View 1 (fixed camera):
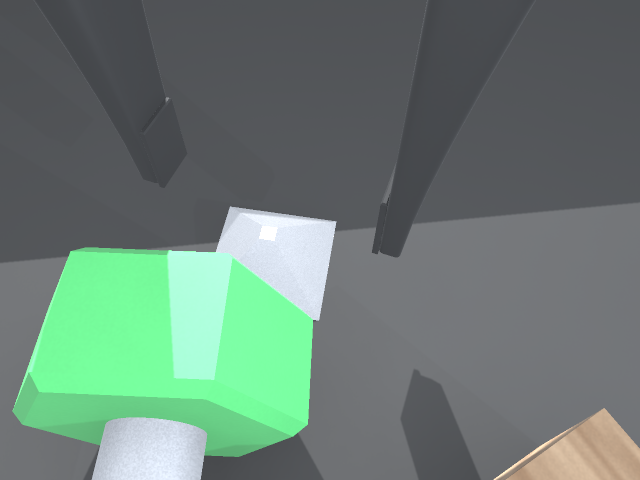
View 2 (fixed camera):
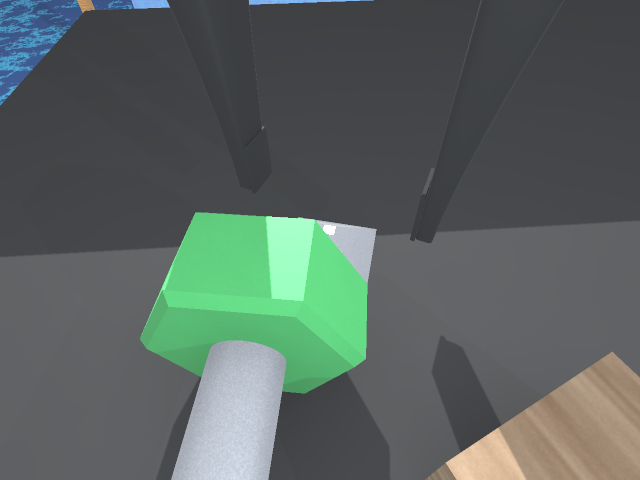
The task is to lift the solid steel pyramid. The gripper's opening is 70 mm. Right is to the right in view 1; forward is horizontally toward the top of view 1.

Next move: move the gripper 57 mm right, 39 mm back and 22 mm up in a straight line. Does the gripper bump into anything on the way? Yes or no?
No
